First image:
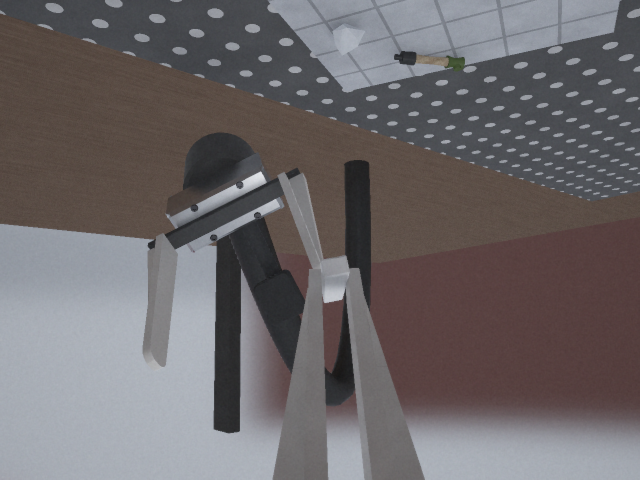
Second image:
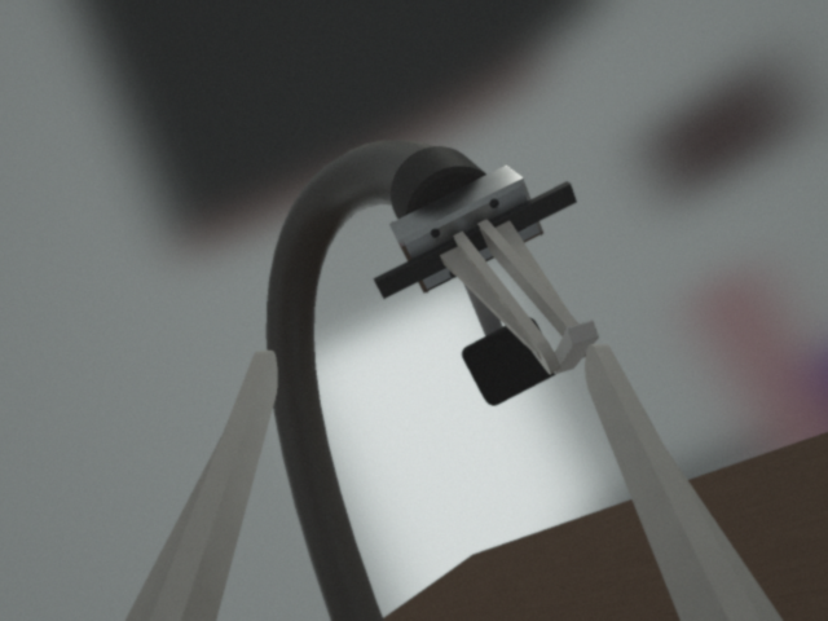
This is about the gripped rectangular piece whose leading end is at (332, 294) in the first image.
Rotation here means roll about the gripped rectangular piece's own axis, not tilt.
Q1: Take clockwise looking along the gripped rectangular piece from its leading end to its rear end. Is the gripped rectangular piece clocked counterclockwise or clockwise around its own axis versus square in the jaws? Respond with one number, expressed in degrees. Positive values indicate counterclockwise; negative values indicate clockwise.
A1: -10
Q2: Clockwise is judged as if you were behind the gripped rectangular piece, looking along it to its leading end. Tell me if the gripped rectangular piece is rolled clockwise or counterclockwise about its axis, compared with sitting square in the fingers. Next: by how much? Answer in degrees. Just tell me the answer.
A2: counterclockwise, 10°
